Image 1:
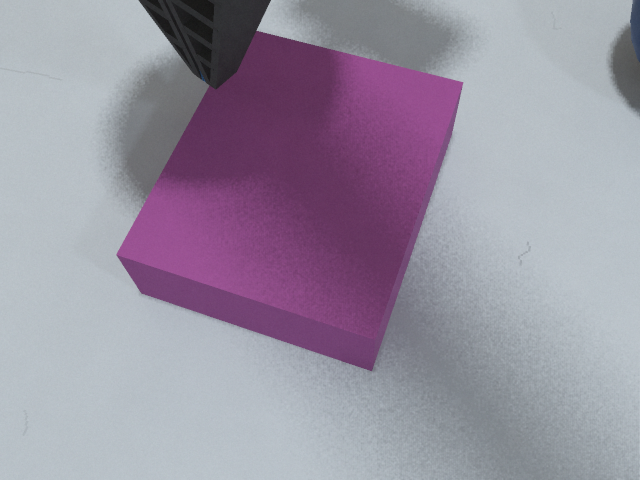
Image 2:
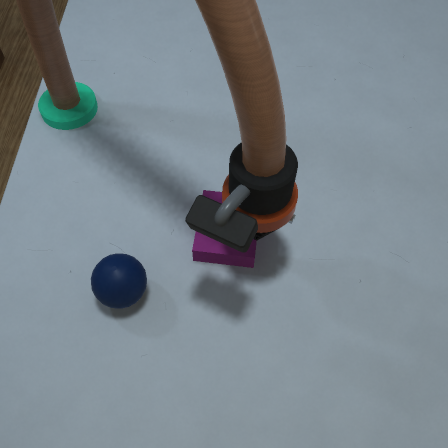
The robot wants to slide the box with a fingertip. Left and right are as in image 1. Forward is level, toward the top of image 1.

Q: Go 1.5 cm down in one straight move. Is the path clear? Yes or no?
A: No
